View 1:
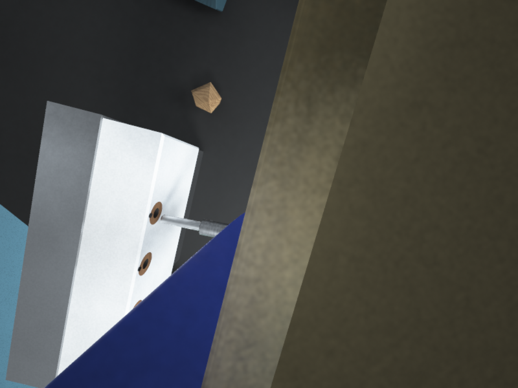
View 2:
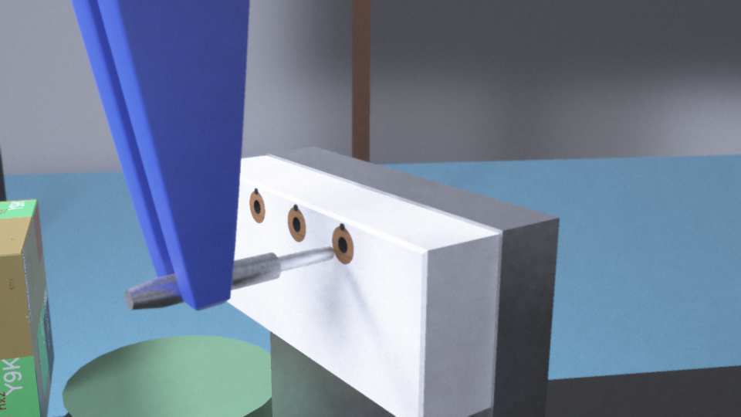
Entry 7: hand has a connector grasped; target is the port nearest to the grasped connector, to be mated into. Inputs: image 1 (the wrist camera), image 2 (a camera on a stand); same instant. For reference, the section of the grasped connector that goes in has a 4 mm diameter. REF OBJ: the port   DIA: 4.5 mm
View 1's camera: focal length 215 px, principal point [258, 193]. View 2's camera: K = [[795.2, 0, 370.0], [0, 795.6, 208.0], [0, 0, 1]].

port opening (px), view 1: [156, 213]
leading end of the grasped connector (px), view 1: [162, 218]
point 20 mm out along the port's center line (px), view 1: [201, 224]
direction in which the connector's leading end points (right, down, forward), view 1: [-0.98, -0.20, -0.01]
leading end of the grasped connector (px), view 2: [331, 252]
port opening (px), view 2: [342, 245]
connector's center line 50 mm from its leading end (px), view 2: [153, 294]
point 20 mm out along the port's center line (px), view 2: [276, 259]
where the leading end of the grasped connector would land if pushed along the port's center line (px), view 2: [337, 250]
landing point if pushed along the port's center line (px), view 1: [157, 217]

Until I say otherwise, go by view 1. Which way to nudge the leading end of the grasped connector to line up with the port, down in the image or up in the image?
up

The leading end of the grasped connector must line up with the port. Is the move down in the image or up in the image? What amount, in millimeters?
up, 1.7 mm

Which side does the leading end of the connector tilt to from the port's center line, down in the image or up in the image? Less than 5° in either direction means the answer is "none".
none

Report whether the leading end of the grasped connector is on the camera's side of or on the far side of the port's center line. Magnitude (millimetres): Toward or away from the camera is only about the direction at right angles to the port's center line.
far side, 2.8 mm

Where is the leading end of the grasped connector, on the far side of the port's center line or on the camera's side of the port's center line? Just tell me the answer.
far side
